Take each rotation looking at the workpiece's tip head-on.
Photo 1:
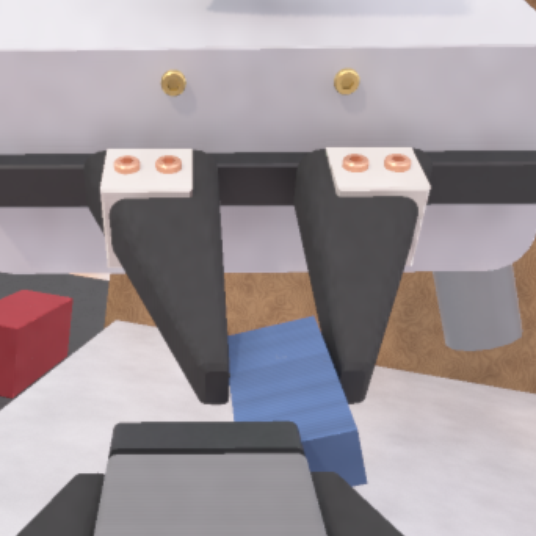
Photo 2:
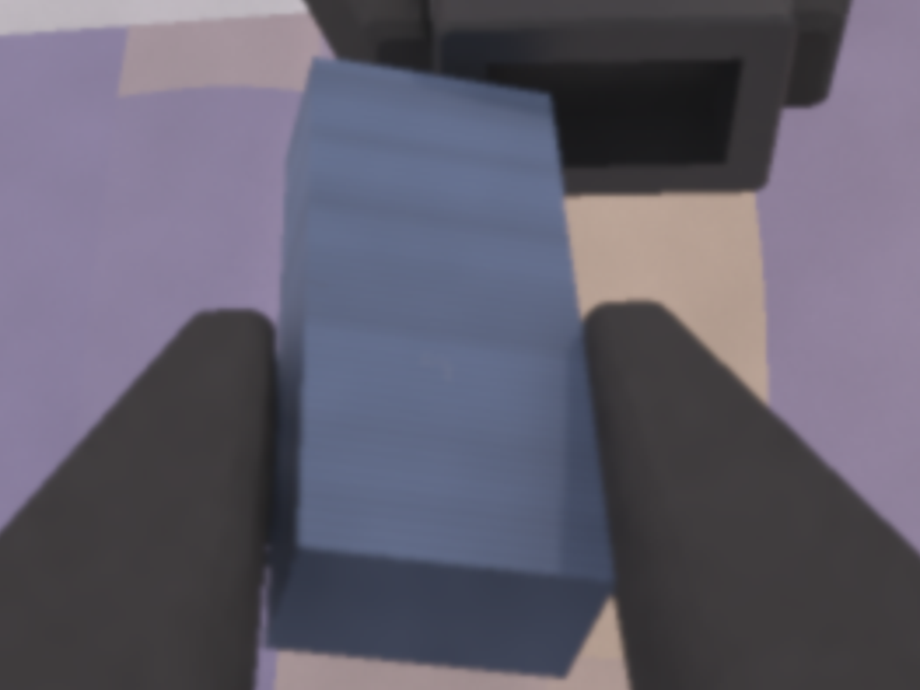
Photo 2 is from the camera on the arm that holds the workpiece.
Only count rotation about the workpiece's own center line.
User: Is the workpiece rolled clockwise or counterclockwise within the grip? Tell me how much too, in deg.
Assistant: 14° counterclockwise

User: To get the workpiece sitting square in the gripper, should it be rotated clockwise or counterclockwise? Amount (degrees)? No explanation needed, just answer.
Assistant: 14° clockwise
